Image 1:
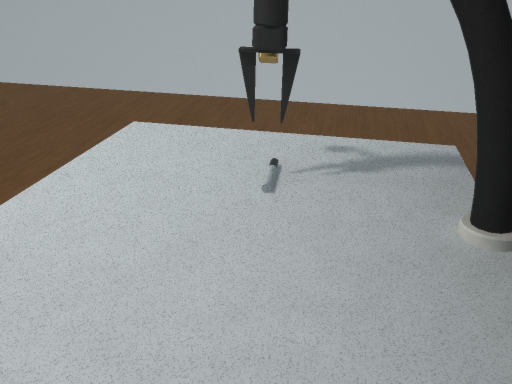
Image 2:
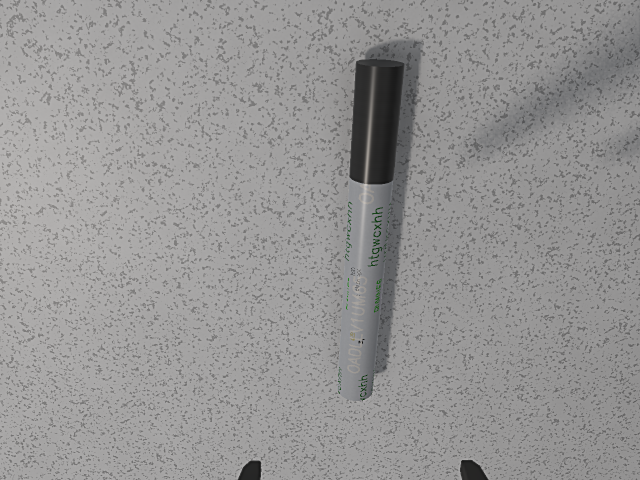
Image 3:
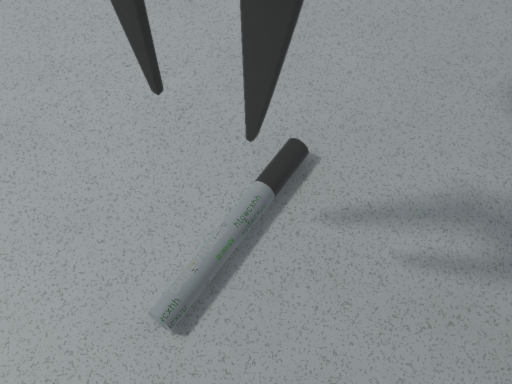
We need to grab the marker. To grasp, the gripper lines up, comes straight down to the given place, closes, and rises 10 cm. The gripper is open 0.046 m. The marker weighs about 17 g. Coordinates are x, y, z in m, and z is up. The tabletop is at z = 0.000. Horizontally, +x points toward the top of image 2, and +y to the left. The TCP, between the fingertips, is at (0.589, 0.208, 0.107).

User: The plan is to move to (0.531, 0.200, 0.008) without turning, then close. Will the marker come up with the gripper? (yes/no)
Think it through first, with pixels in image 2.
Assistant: Open fingertips: (305, 376) and (409, 375)
Their height above the table: 0.008 m
Way in: clear.
The fingers overlap it by 0.008 m from their tips.
Width at the pads: 0.015 m
Once gripped, the pads press on it head-on.
Weight: about 17 g
Center of mass: (365, 248), 0.064 m horizontally from the middle of where it's gripped
The pads can hold that.
Answer: yes
